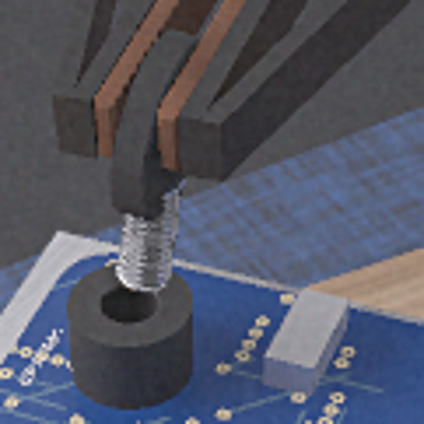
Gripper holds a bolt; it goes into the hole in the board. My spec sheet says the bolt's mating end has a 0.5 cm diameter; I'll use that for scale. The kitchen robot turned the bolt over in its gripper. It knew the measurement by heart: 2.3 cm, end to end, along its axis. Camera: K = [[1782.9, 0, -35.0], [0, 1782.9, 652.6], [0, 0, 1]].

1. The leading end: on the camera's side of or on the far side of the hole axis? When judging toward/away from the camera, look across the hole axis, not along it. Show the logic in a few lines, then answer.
Leading end at (143, 276), hole at (129, 303)
Gap along the axis ≈ 6.4 mm
Pushed straight in, it lands at (144, 329)
Its miss has a component of 26.6 px towards the camera
Scale that way ≈ 7.06 px/mm
Offset = 26.6 / 7.06 = 3.8 mm
Answer: Camera's side
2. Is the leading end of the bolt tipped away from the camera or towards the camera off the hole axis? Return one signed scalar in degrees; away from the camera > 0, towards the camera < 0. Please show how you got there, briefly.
If it were straight, the bolt would be seen about 49° from end-on
It's seen about 54° from end-on
Its top leans 54 - 49 = 5° away from the camera, so its leading end points towards the camera
Answer: -5
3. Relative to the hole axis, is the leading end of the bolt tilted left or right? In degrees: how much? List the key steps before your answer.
Leading end at (143, 276)
20 mm back along its center line: (169, 81)
If it were straight, that would be at (138, 92)
The difference has a component of 30.6 px right
At about 11.99 px/mm, that's 30.6 / 11.99 = 2.6 mm
Its top leans asin(2.6 / 20) = 7° that way, so its leading end points left
Answer: Left, 7°
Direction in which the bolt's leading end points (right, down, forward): [-0.03, 0.66, 0.75]
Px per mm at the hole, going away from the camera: 7.0
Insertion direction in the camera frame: [0.10, 0.61, 0.79]
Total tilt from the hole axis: 9°
